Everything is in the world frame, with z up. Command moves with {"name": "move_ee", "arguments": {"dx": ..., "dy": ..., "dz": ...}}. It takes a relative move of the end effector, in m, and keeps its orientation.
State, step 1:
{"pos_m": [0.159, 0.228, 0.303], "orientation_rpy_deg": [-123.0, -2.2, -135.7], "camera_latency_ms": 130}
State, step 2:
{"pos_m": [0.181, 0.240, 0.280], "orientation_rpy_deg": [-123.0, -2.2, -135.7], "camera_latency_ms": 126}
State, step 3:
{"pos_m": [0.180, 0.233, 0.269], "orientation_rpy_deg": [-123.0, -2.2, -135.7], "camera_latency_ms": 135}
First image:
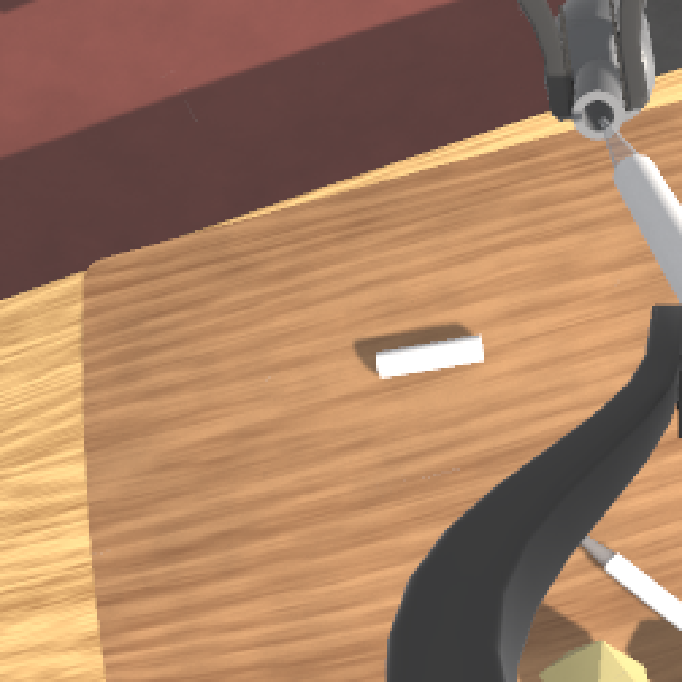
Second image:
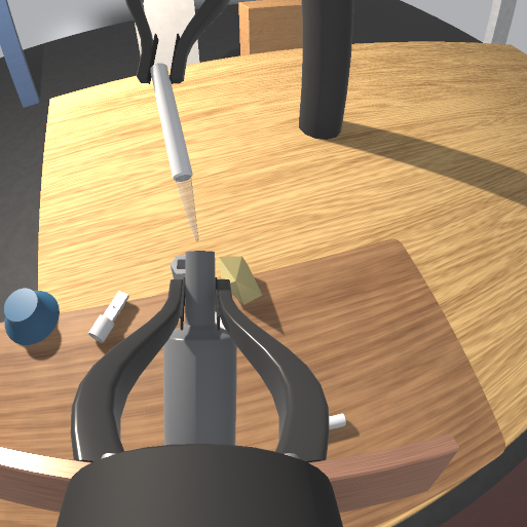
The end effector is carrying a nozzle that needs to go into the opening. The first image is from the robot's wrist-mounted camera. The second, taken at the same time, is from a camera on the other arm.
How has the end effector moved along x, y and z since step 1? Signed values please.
[0.021, 0.005, -0.034]
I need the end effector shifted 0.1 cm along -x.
{"name": "move_ee", "arguments": {"dx": -0.001, "dy": 0.000, "dz": 0.000}}
